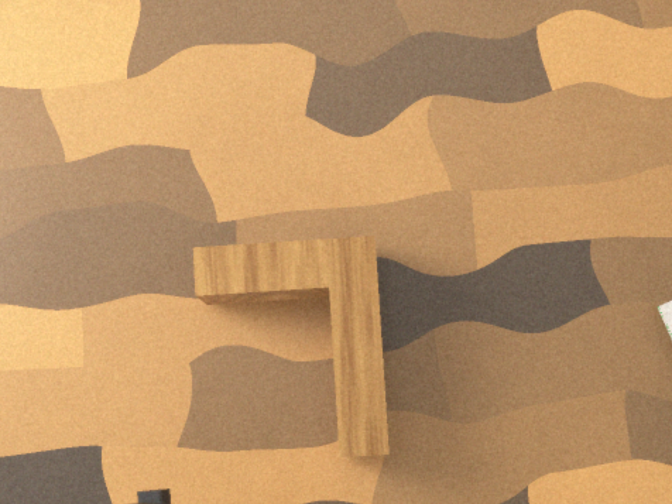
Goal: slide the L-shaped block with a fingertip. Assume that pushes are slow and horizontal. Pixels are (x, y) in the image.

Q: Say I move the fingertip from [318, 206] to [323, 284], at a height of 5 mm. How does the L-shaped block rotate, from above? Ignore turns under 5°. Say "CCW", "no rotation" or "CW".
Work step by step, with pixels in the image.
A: In the image, it goes mostly down.
The center of mass is at [322, 319].
The push's line passes through the center of mass.
Pushing down, through the center of mass, slides it with almost no turn.
Answer: no rotation
